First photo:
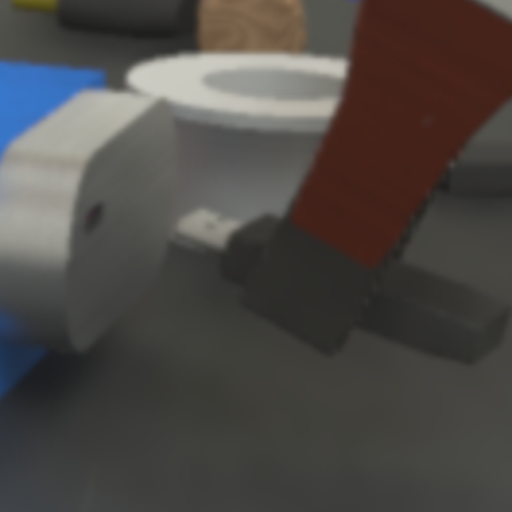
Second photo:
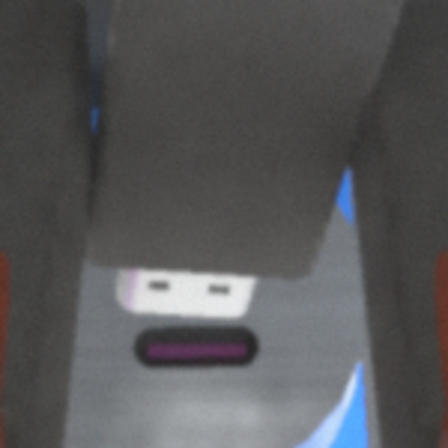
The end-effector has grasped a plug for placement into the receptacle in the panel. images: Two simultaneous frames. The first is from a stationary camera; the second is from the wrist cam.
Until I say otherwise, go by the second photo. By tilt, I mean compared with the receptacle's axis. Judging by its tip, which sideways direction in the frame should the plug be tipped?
Right
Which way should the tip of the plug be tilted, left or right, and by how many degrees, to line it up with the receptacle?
Right, 9.0 degrees
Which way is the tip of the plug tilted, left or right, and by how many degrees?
Left, 9.0 degrees
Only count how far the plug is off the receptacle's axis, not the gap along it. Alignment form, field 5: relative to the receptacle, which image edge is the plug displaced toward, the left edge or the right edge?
Left edge
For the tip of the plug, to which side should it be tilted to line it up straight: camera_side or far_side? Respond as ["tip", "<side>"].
["tip", "far_side"]
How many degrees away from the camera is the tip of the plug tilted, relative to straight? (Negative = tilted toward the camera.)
-11.6°
